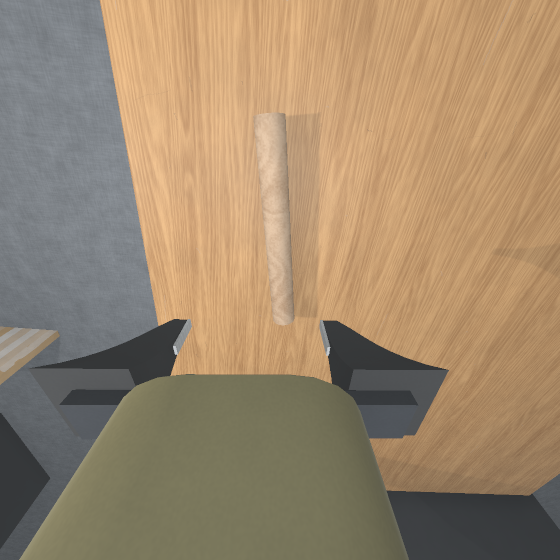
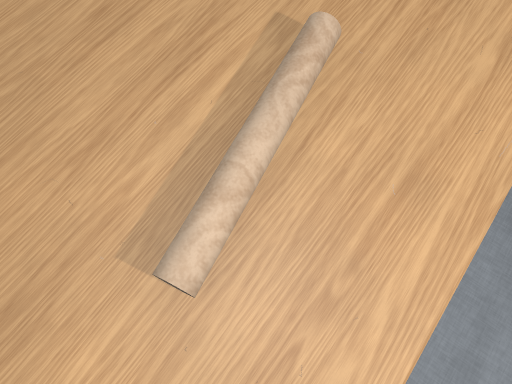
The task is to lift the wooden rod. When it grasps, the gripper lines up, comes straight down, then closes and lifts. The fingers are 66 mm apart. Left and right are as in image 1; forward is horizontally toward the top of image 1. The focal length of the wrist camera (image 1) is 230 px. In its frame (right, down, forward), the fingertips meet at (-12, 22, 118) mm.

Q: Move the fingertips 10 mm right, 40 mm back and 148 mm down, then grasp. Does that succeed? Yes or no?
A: Yes
